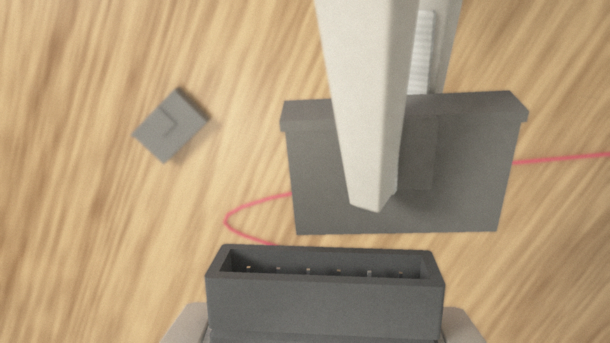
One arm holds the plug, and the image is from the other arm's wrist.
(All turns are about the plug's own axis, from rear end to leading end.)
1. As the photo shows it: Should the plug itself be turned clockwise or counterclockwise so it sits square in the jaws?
Clockwise
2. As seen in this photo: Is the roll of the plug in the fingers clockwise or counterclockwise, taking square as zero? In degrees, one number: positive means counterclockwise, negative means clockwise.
28
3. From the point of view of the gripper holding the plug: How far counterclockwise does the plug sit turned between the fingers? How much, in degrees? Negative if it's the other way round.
28
